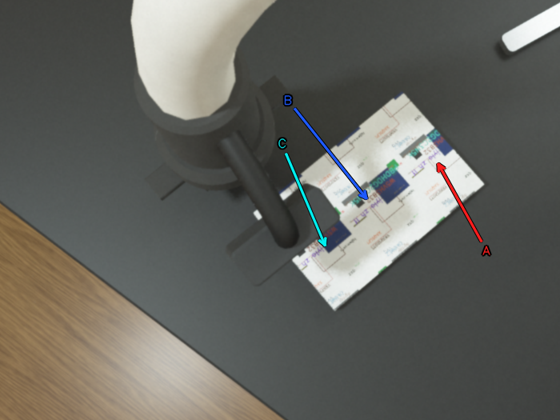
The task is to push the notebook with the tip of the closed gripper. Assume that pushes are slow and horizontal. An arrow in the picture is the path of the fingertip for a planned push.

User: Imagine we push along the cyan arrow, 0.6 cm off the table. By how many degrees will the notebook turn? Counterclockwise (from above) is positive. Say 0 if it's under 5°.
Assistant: 34
